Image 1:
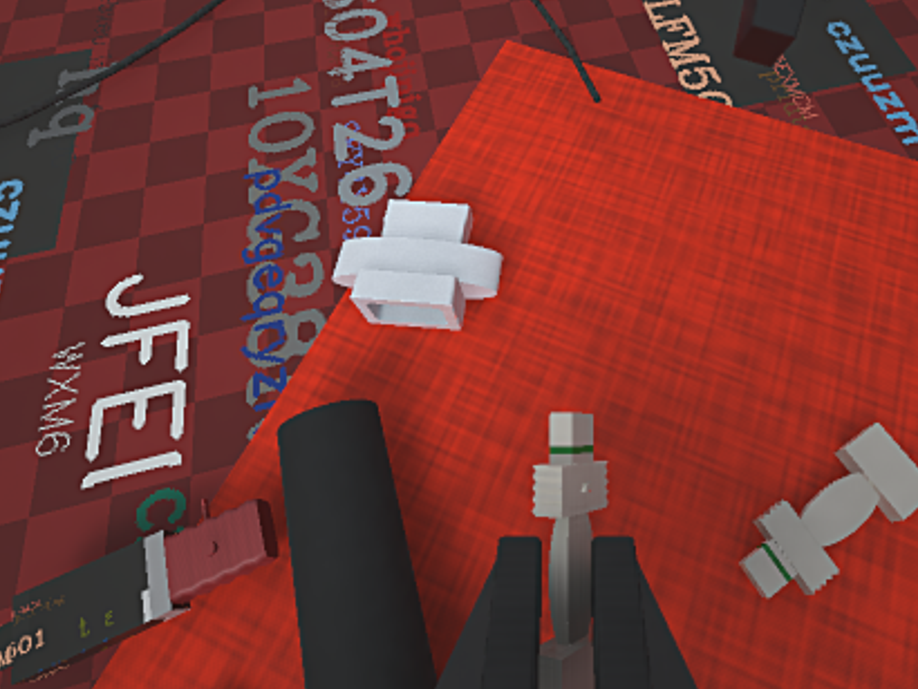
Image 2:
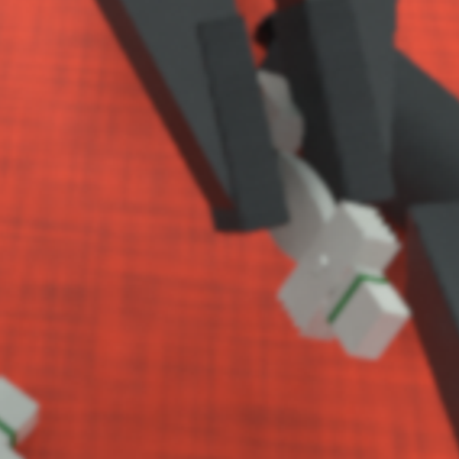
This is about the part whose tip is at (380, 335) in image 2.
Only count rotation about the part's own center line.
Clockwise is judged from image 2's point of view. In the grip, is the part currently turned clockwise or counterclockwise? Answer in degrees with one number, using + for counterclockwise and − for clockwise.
-30
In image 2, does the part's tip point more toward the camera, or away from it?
toward
